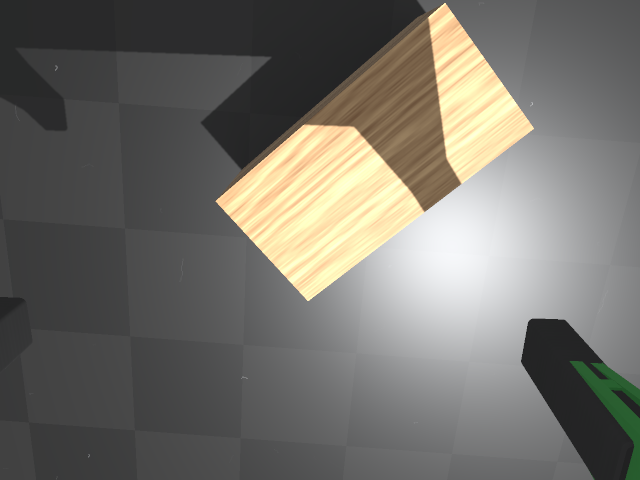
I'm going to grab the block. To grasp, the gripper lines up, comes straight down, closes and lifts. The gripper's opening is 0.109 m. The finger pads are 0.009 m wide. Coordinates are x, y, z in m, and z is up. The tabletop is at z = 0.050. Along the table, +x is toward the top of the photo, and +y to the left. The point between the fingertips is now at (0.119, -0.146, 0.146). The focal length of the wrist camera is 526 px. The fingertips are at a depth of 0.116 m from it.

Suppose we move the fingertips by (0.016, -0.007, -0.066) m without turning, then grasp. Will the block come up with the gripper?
Yes.

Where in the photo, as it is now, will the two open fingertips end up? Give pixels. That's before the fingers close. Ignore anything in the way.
(151, 183) and (482, 196)

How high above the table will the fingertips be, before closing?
0.030 m

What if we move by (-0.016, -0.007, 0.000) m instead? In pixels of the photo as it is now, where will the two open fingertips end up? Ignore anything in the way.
(73, 382) and (547, 401)

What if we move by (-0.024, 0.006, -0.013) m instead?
(48, 380) and (470, 397)
